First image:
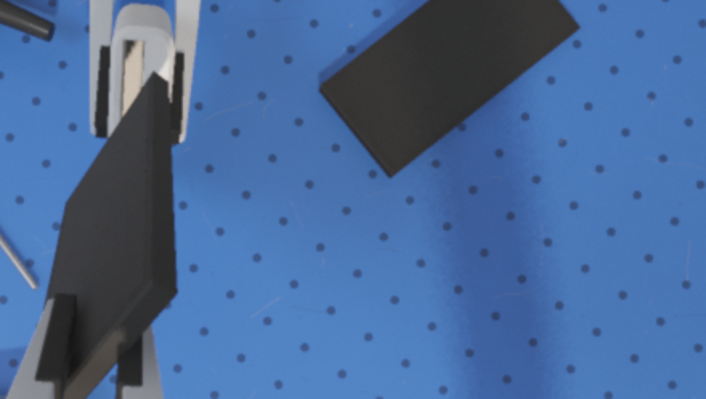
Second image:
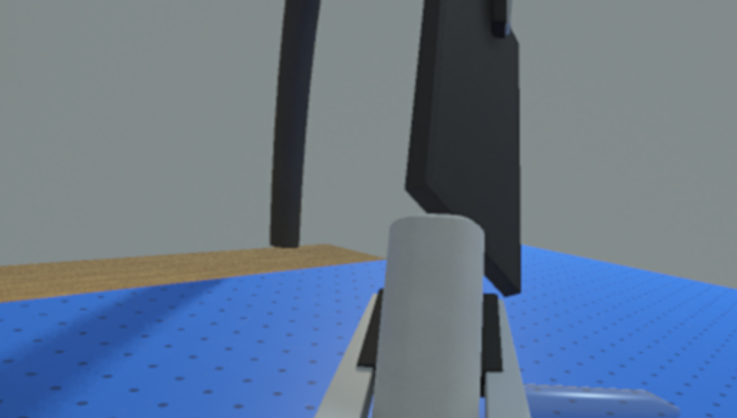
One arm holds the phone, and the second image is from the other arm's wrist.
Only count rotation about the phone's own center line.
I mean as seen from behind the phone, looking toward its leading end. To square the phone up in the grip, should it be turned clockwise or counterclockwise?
Counterclockwise

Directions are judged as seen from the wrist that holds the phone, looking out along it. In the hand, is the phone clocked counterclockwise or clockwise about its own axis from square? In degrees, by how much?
30° clockwise
